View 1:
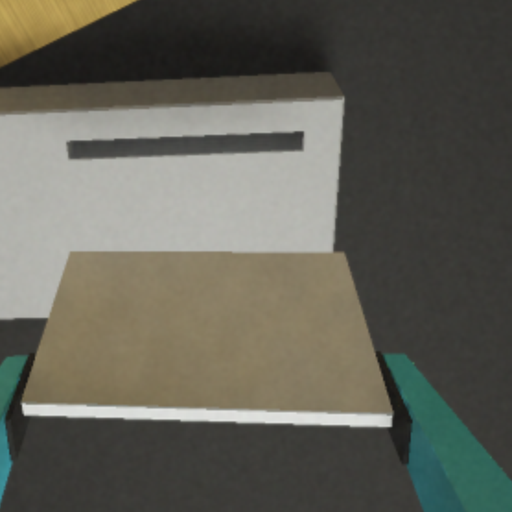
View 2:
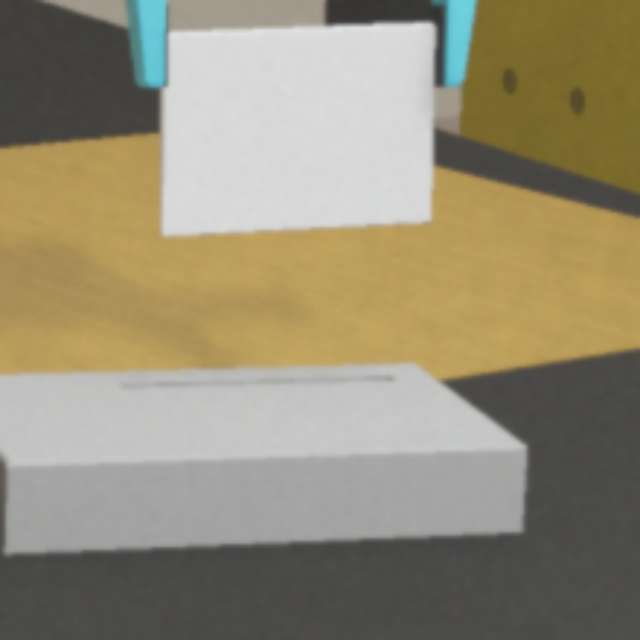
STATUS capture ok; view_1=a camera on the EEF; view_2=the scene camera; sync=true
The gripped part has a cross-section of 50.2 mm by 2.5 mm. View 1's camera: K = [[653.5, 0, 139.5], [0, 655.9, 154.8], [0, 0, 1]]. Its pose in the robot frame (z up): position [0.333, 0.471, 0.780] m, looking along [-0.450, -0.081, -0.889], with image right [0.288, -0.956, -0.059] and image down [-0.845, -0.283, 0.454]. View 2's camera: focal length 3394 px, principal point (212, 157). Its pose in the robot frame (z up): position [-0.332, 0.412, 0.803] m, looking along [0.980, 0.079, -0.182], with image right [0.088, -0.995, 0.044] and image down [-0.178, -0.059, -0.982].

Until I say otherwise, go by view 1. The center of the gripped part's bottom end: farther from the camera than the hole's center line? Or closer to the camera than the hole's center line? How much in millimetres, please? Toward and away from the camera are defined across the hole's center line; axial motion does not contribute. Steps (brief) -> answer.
View 1: leading end at (203, 256), hole at (183, 145)
View 2: leading end at (296, 227), hole at (257, 380)
Let g be the gap along the axis, d the offset away from view 1's camera, and s the offset to the right in view 1
s ≈ 3.5 mm
In view 1 it looks 20.4 mm out along the axis: 0.44 g + 0.9 d - 0.02 s = 20.4
In view 2 it looks 27.8 mm out along the axis: 0.97 g - 0.24 d + 0.07 s = 27.8
Solving: g = 30.4 mm, d = 7.9 mm
Answer: farther, 7.9 mm
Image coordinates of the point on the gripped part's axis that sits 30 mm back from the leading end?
(201, 380)
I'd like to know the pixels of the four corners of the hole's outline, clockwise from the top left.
(66, 141), (303, 131), (303, 150), (68, 159)
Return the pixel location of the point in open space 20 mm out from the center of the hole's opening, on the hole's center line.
(183, 191)
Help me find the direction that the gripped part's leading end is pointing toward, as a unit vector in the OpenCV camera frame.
[0.10, -0.46, 0.88]
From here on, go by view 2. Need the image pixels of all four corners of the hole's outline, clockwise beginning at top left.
(117, 381), (388, 374), (395, 380), (123, 387)
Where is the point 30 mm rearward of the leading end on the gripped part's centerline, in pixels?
(298, 63)
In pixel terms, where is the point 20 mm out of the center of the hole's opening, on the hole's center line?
(262, 274)
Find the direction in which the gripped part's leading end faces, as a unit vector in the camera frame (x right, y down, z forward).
[-0.01, 0.98, 0.19]
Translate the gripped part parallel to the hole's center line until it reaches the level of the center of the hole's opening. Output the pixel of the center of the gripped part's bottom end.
(288, 391)
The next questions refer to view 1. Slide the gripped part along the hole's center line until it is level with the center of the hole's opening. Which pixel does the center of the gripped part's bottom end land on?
(200, 177)
